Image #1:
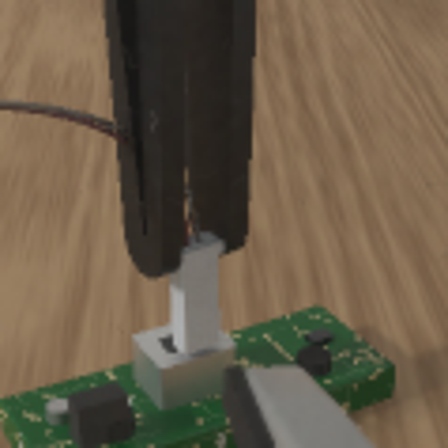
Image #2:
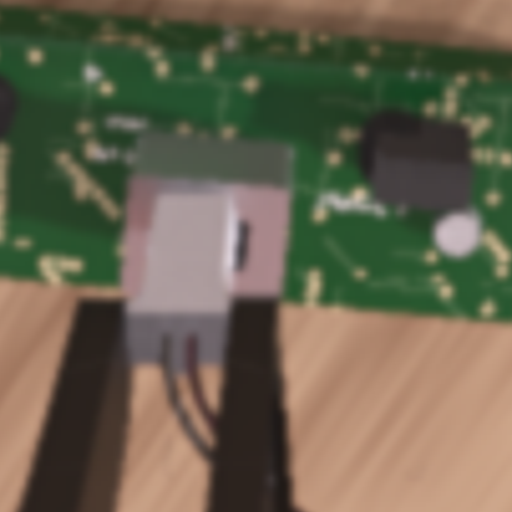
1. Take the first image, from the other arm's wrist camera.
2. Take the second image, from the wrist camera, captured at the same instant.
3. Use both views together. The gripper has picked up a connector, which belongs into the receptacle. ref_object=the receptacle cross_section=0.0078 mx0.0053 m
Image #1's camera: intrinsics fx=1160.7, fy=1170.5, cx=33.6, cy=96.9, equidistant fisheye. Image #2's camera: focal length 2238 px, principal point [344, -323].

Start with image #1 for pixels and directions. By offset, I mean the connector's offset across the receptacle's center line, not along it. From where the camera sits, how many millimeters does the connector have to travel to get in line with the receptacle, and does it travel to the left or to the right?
2 mm, to the left
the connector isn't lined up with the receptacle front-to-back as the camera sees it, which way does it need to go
back, away from the camera
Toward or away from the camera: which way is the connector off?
Toward the camera
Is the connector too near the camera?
Yes
